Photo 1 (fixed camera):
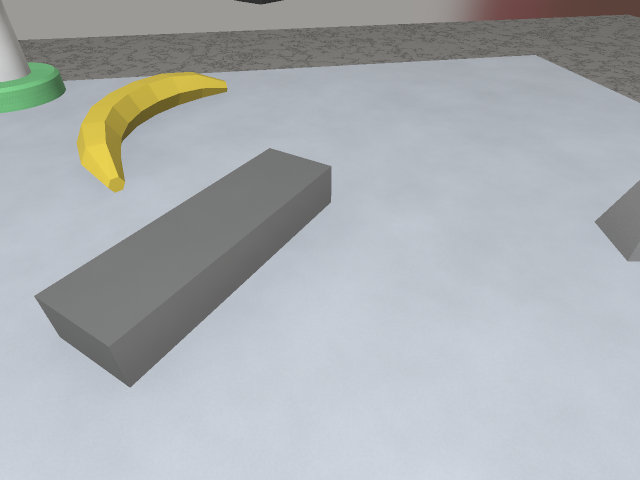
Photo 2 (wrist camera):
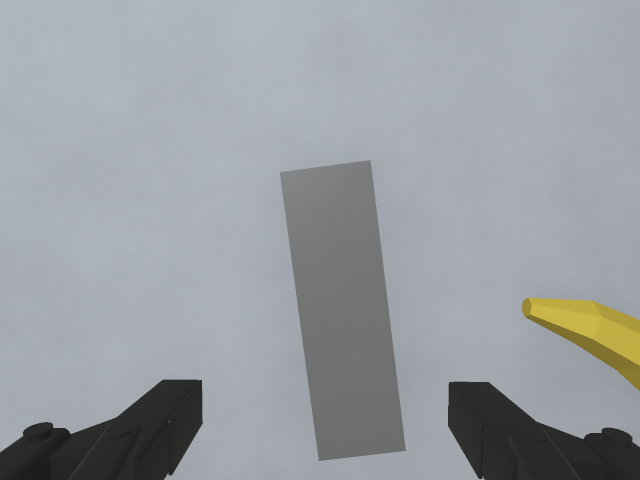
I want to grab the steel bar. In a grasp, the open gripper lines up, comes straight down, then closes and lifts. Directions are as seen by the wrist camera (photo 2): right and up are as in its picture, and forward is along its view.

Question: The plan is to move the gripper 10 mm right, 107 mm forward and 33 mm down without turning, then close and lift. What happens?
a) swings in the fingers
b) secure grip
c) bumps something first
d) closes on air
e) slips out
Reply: a
